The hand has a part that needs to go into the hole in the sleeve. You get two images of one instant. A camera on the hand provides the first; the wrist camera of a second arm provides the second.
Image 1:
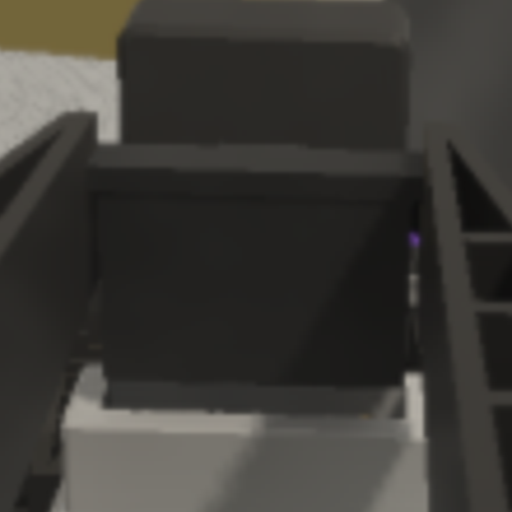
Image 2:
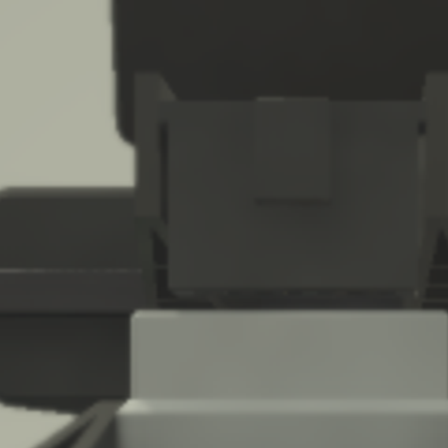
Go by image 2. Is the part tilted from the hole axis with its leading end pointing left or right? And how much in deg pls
0°
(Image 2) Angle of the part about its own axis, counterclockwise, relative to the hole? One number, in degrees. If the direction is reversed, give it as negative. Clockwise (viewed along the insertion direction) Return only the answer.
0
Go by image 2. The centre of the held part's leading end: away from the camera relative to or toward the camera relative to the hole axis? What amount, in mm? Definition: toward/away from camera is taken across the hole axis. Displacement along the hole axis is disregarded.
0.0 mm
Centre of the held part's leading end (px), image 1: (256, 371)
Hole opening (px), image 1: (256, 397)
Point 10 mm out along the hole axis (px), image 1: (256, 283)
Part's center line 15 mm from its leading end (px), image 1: (257, 196)
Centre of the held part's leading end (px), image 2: (294, 294)
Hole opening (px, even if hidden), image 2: (294, 317)
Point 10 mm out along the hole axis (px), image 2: (294, 215)
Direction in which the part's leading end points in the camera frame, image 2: [0.00, 1.00, 0.03]
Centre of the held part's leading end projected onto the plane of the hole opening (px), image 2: (294, 317)
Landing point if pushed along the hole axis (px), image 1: (256, 397)
